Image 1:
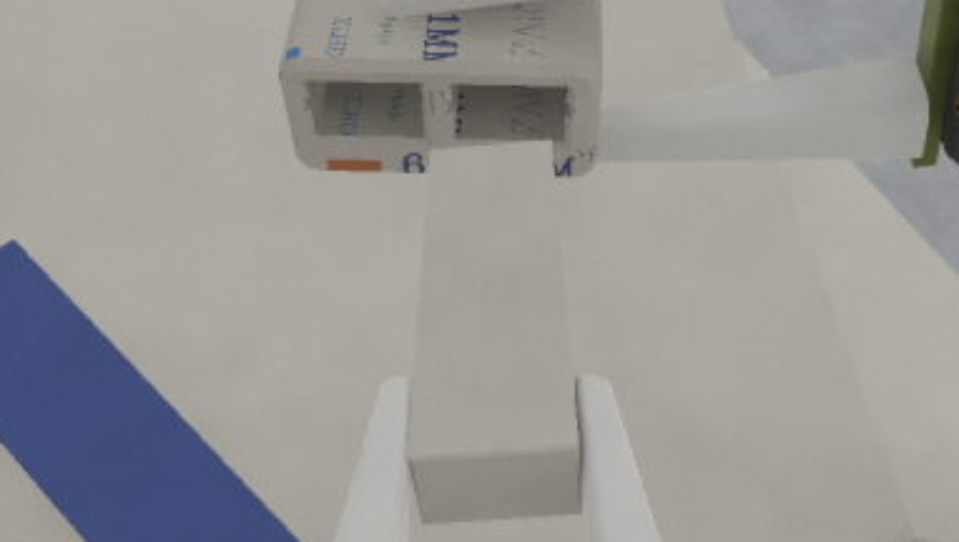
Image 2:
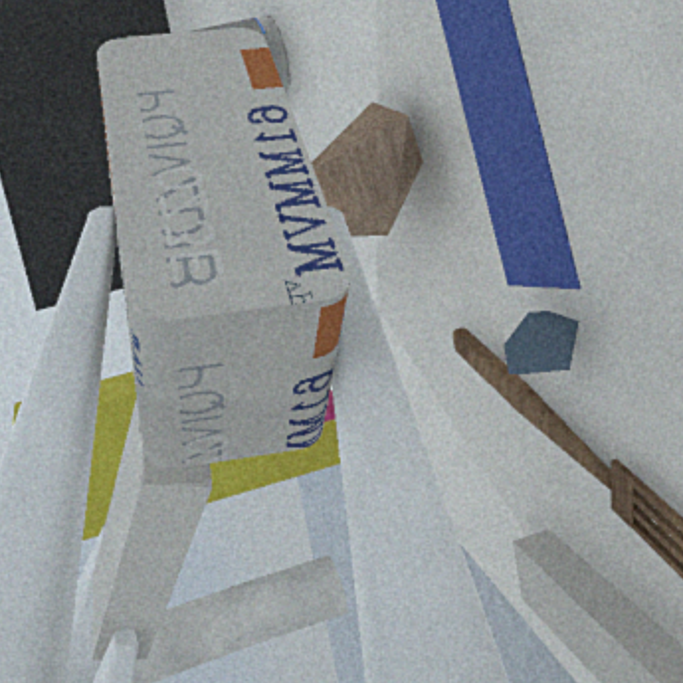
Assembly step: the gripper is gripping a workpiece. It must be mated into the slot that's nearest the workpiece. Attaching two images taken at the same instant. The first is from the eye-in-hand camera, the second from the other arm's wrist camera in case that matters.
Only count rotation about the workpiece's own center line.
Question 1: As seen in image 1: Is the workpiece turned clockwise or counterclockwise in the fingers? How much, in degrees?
counterclockwise, 5 deg

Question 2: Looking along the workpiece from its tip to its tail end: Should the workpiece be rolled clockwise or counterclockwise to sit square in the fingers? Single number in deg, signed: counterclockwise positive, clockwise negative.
5
